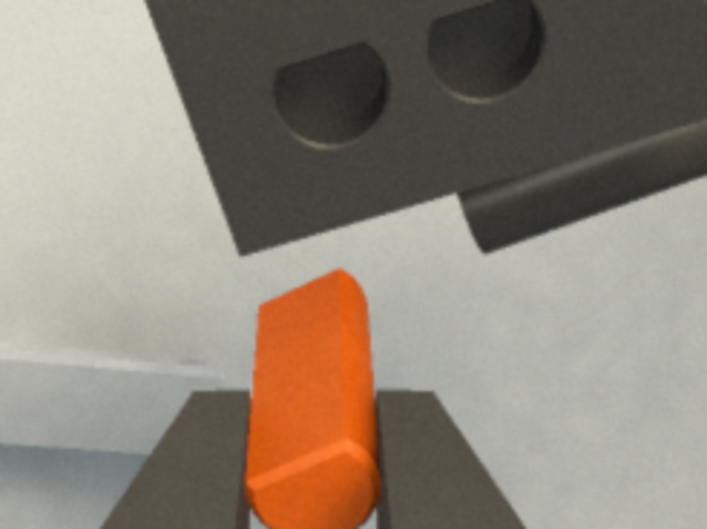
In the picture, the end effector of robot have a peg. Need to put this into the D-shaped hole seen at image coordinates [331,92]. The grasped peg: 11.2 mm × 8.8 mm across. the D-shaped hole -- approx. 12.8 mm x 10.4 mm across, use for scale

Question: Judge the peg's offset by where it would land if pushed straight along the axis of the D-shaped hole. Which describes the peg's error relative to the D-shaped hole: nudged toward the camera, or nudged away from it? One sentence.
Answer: It's nudged away from the camera.
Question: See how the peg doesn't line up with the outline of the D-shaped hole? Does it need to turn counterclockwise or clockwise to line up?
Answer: clockwise
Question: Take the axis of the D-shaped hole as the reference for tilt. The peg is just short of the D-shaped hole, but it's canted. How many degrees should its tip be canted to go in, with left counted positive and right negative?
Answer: +2°
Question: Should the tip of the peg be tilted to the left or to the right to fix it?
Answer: The tip should be tilted to the left.
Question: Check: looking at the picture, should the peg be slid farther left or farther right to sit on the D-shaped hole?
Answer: Farther right
